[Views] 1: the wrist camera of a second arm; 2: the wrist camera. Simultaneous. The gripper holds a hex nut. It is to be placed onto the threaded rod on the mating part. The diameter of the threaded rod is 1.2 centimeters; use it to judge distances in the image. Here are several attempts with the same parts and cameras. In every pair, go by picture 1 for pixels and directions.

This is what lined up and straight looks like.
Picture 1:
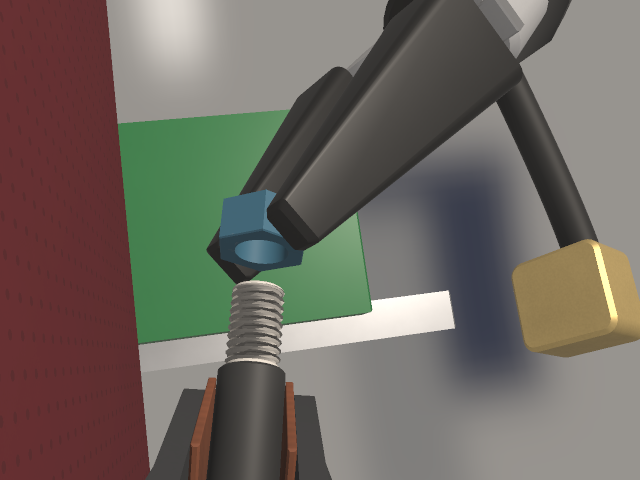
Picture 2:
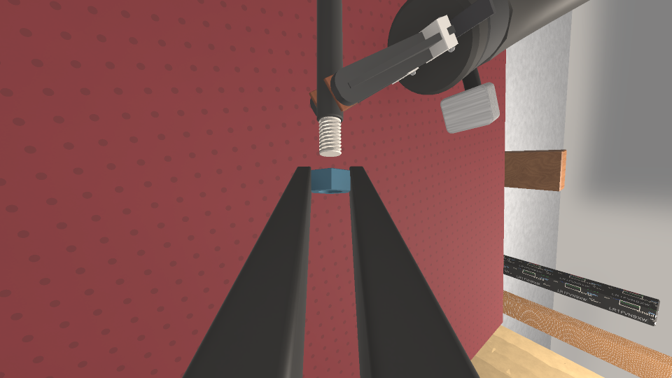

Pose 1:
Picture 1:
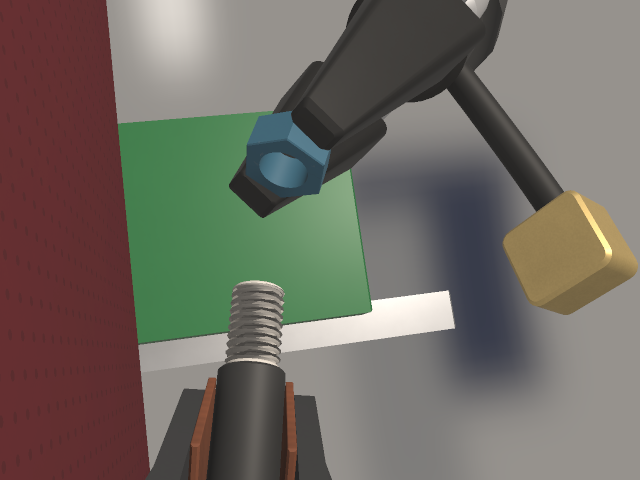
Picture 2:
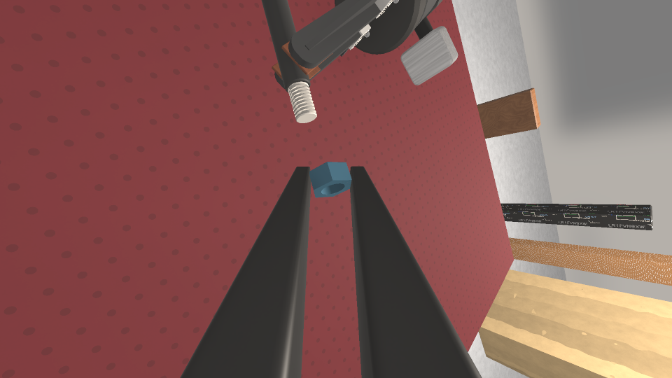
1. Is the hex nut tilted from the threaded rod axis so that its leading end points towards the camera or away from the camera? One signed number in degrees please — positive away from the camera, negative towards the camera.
-8

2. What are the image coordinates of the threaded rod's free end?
(258, 290)

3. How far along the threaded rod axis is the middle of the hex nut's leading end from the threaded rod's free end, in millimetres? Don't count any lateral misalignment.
31.4 mm

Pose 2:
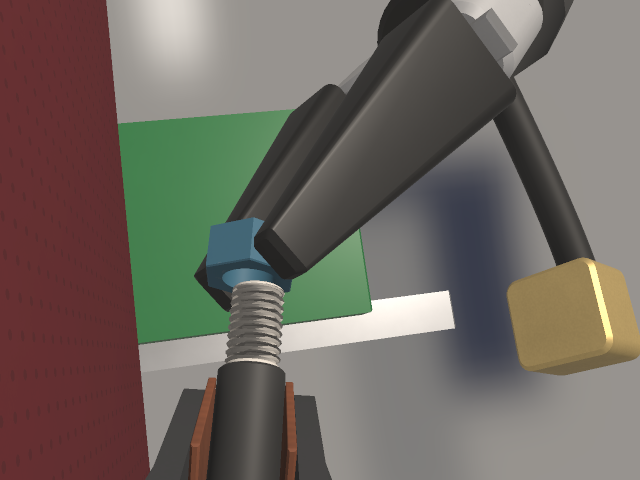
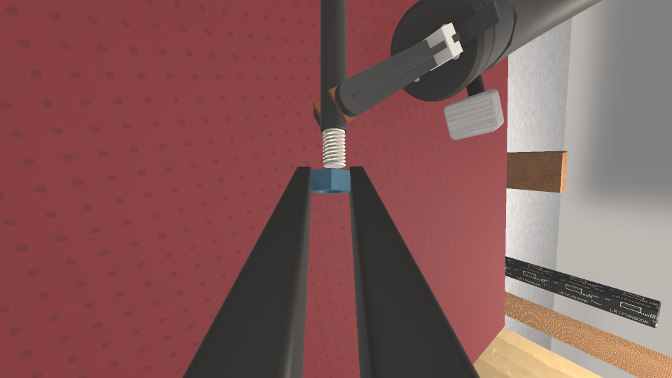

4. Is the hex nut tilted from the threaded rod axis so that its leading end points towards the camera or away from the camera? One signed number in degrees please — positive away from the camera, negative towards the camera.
0

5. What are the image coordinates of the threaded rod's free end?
(258, 290)

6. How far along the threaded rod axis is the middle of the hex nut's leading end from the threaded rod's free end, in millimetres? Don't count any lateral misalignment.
2.8 mm
